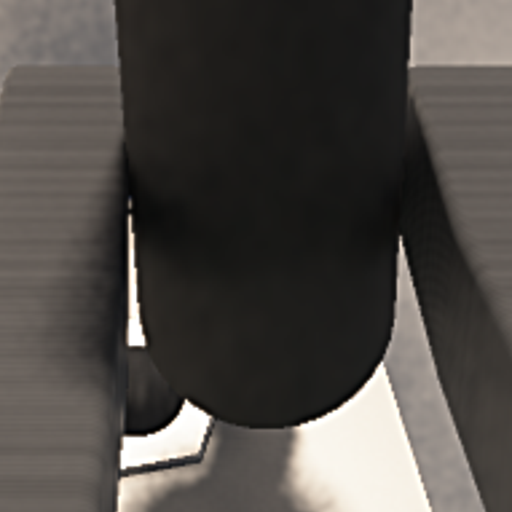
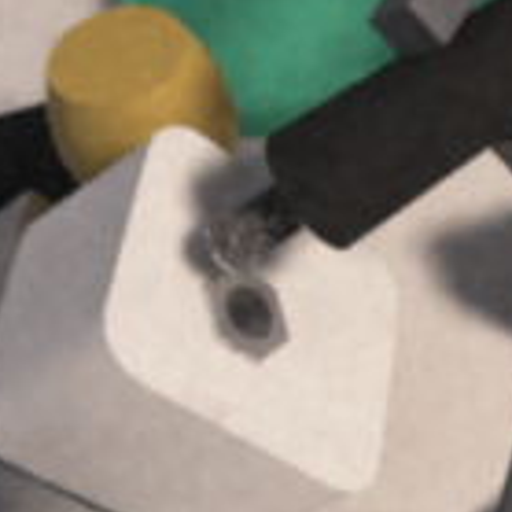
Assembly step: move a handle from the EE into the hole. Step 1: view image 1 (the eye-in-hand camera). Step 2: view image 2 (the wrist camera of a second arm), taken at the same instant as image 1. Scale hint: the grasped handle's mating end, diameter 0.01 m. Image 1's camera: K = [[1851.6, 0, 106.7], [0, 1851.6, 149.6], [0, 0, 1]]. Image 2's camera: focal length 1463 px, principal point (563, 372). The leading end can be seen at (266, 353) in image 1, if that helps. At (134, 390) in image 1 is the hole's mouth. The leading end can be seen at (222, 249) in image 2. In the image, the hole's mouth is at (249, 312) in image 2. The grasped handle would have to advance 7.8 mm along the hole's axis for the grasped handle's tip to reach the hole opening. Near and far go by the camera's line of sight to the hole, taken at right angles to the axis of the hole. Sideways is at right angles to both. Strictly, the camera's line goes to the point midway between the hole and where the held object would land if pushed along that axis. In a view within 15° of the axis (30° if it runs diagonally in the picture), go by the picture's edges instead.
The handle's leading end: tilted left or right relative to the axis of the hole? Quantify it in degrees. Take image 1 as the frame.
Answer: right, 3.1°

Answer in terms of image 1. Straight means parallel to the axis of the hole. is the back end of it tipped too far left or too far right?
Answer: left

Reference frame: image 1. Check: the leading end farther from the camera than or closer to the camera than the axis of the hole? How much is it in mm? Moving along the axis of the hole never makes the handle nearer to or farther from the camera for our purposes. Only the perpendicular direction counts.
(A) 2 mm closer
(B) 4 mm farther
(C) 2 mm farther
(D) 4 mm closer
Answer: C
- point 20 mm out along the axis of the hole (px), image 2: (321, 270)
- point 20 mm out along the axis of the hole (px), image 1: (137, 295)
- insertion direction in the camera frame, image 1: [0.00, 0.57, 0.82]
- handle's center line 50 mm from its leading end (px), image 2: (447, 101)
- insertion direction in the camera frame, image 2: [-0.76, 0.35, 0.55]

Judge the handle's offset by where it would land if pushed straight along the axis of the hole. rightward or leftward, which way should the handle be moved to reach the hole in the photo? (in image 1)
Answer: leftward
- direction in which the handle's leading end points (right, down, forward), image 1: [0.08, 0.33, 0.94]
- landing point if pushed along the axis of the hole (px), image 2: (194, 266)
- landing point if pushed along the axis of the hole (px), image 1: (261, 388)

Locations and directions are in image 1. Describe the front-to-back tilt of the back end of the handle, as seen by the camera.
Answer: Leaning toward the camera

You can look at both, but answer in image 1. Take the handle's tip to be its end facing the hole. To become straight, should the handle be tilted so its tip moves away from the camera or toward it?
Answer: It should be tilted so its tip moves toward the camera.
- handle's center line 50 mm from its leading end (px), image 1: (264, 204)

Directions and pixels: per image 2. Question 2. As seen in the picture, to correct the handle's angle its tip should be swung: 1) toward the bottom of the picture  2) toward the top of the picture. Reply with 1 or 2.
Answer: 2

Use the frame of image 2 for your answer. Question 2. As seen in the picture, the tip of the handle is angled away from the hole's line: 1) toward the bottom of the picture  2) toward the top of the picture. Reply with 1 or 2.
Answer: 1
